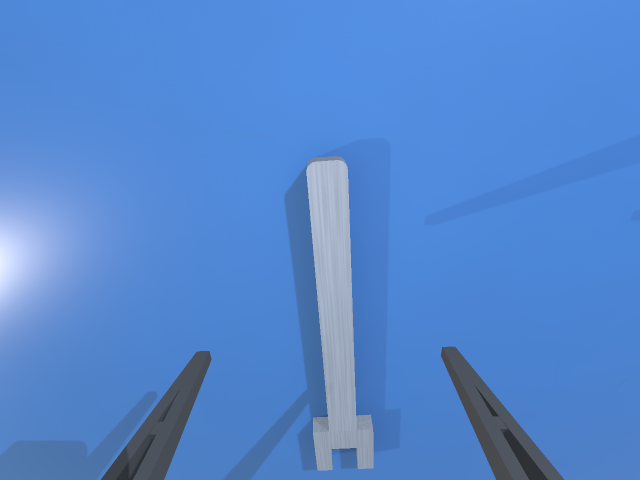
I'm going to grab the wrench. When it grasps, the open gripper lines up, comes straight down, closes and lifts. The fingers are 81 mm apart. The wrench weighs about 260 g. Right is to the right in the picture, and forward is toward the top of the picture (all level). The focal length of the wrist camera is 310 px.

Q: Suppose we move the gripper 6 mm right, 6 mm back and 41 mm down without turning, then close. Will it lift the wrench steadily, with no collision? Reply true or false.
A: true

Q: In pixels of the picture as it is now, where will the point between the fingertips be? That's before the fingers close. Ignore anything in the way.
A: (335, 300)

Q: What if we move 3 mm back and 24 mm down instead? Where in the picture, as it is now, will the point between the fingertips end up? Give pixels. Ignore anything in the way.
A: (324, 316)

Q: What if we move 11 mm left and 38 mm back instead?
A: (296, 426)
